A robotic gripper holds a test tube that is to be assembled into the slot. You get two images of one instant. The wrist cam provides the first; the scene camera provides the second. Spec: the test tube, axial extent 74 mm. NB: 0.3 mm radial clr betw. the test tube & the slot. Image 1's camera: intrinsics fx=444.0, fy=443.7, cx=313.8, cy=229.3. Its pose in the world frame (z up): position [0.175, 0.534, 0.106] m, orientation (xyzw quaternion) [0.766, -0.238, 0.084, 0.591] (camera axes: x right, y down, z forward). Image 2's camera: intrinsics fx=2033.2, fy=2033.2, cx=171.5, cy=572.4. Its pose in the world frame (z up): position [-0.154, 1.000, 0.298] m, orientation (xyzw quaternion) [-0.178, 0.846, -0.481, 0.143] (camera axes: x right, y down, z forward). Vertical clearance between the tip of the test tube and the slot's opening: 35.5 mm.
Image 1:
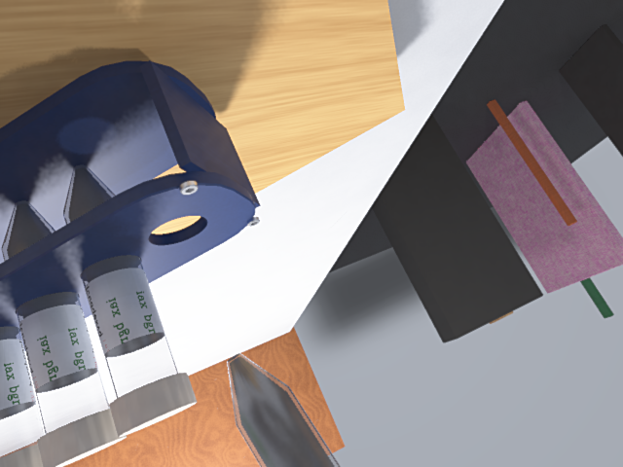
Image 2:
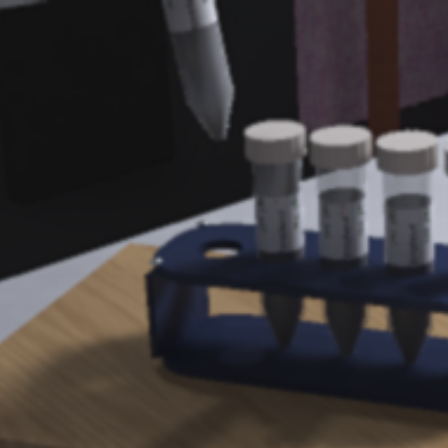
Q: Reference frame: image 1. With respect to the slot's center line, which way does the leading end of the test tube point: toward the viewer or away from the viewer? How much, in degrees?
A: 3.7 deg away
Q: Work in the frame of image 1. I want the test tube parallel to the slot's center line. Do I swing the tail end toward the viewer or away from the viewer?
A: away
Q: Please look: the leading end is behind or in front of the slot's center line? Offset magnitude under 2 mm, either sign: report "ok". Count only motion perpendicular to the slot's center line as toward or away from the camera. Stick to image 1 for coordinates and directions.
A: behind
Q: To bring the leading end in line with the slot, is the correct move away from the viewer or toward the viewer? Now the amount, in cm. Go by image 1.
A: 0.42 cm toward
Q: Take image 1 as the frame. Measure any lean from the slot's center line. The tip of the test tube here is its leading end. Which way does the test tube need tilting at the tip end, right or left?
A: Right
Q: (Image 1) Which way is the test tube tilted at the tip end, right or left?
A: Left
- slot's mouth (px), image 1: (178, 231)
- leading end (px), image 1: (233, 357)
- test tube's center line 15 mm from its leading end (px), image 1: (265, 410)
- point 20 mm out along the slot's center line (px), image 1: (204, 300)
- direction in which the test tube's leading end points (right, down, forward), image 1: [-0.57, -0.76, 0.29]
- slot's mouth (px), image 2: (219, 248)
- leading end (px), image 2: (219, 139)
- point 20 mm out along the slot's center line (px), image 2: (215, 189)
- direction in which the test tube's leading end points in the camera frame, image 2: [0.23, 0.89, 0.39]
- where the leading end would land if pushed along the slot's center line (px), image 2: (225, 243)
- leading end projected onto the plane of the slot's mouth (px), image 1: (187, 234)
